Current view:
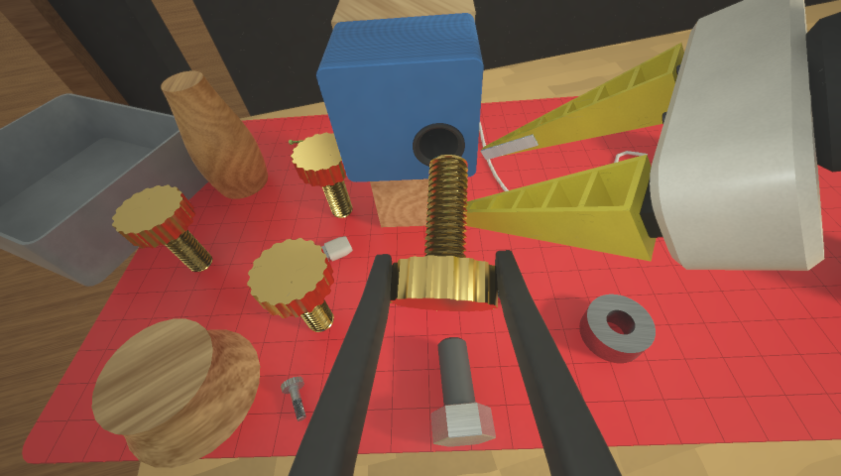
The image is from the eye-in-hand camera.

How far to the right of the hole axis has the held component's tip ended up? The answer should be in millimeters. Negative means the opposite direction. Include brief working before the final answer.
Leading end at (448, 163), hole at (438, 147)
Gap along the axis ≈ 15.2 mm
Pushed straight in, it lands at (447, 144)
Its miss has a component of 8.9 px to the right
Scale that way ≈ 1.88 px/mm
Offset = 8.9 / 1.88 = 4.7 mm
Answer: +4.7

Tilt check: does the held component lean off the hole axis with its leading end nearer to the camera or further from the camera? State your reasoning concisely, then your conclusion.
If it were straight, the held component would be seen about 40° from end-on
It's seen about 61° from end-on
Its back end leans 61 - 40 = 21° further from the camera, so its leading end points nearer to the camera
Answer: nearer

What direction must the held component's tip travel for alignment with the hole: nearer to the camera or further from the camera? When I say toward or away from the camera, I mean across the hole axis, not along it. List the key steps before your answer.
Leading end at (448, 163), hole at (438, 147)
Gap along the axis ≈ 15.2 mm
Pushed straight in, it lands at (447, 144)
Its miss has a component of 2.3 px nearer to the camera
Scale that way ≈ 1.54 px/mm
Offset = 2.3 / 1.54 = 1.5 mm
Answer: further

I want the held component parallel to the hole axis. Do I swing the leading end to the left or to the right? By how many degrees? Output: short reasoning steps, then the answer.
Leading end at (448, 163)
50 mm back along its center line: (444, 260)
If it were straight, that would be at (453, 242)
The difference has a component of 9.1 px to the left
At about 2.28 px/mm, that's 9.1 / 2.28 = 4.0 mm
Its back end leans asin(4.0 / 50) = 5° that way, so its leading end points to the right
Answer: 5° left

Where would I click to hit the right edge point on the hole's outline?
(458, 146)

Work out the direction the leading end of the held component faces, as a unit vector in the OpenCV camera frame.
[0.06, -0.95, 0.29]

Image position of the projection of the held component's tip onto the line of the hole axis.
(439, 166)
